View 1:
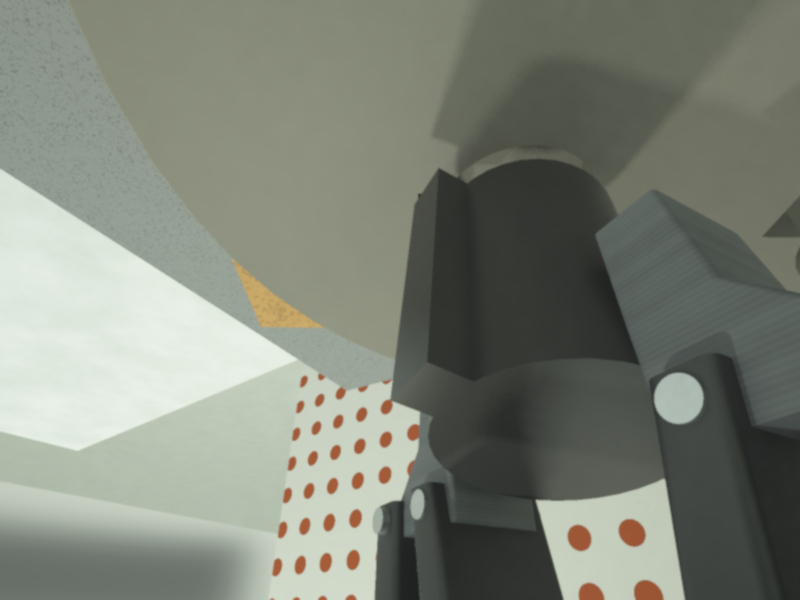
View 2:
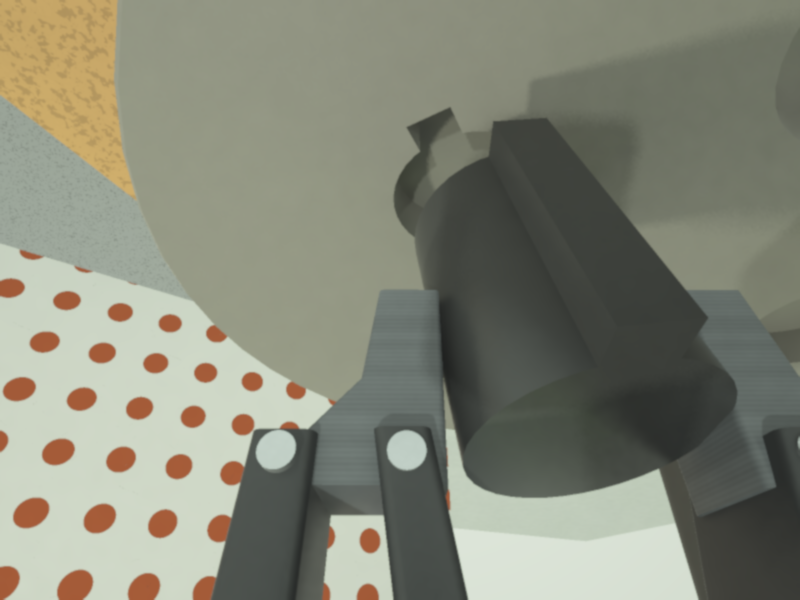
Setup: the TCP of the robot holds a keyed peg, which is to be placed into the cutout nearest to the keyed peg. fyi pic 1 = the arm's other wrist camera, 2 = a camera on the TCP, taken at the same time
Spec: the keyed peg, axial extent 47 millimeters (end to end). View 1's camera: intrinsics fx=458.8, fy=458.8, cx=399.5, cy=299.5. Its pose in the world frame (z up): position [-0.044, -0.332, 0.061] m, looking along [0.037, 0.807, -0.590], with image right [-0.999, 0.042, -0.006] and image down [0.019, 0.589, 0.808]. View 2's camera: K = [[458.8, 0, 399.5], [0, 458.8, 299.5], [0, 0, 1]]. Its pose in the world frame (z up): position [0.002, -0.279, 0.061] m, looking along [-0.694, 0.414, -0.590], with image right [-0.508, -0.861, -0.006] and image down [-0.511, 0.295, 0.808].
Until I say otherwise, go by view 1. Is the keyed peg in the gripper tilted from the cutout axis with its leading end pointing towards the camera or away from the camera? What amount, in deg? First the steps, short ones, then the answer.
Leading end at (523, 239)
30 mm back along its center line: (543, 349)
If it were straight, that would be at (550, 368)
The difference has a component of 16.8 px towards the camera
At about 2.85 px/mm, that's 16.8 / 2.85 = 5.9 mm
Its back end leans asin(5.9 / 30) = 11° that way, so its leading end points away from the camera
So: away, 11°
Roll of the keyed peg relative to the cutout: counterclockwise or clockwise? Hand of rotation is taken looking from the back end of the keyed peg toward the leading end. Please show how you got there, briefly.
Across its leading end, its midline runs from (474, 291) to (585, 172)
Matched to the cutout, that would run from (508, 300) to (543, 159)
So it's rolled about 27° clockwise
So: clockwise
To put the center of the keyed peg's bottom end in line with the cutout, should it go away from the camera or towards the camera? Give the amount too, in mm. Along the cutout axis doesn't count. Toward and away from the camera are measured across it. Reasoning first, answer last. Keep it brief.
View 1: leading end at (523, 239), cutout at (516, 210)
View 2: leading end at (500, 232), cutout at (470, 199)
Let g be the gap along the axis, d the offset away from view 1's camera, and s the offset to the right in view 1
s ≈ 0.2 mm
In view 1 it looks 6.1 mm out along the axis: 0.7 g + 0.71 d = 6.1
In view 2 it looks 5.2 mm across the axis (right is positive): -0.81 d + 0.58 s = 5.2
Solving: g = 15.1 mm, d = -6.3 mm
So: away, 6.3 mm
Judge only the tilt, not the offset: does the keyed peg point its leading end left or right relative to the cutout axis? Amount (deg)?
right, 1°
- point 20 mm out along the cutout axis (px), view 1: (530, 275)
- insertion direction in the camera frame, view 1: [0.01, -0.81, 0.59]
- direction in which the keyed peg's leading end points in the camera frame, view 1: [0.09, -0.69, 0.72]
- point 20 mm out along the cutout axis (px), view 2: (478, 265)
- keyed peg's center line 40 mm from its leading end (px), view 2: (575, 399)
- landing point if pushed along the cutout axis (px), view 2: (492, 184)
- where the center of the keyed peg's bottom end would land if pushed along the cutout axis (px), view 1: (513, 190)
